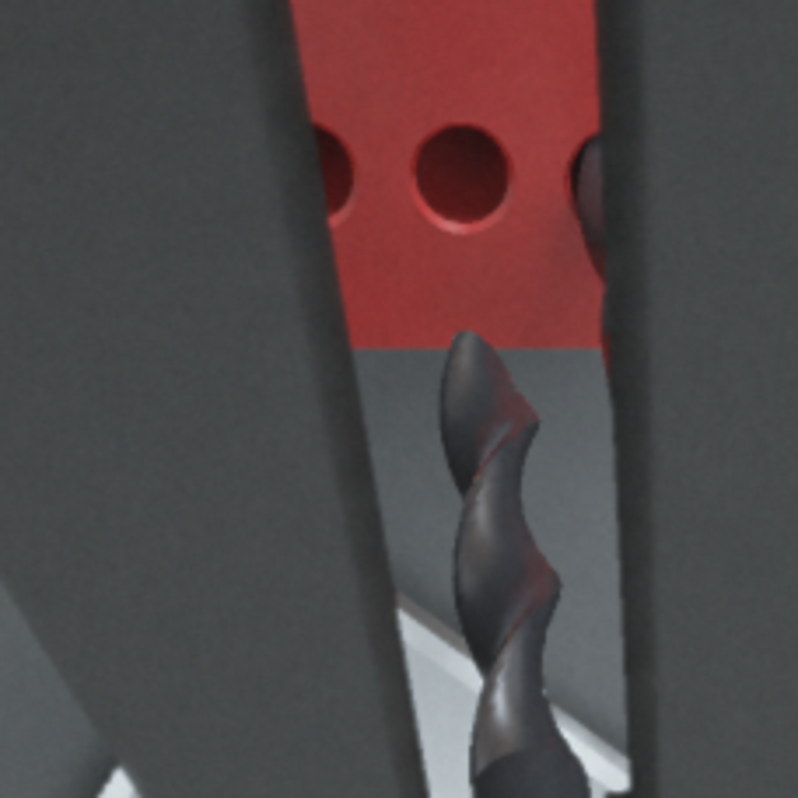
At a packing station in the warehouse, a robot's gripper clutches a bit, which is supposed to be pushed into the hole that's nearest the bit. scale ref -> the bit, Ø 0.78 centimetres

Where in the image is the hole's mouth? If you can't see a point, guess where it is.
[462, 179]
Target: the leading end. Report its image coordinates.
[484, 371]
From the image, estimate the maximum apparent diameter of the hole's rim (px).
99 px
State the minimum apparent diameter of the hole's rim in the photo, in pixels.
93 px
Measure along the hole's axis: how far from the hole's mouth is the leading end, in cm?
2.92 cm
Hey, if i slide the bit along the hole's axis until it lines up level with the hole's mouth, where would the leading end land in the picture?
[463, 178]
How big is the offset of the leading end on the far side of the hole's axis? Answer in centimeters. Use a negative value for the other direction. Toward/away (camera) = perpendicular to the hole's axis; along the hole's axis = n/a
0.00
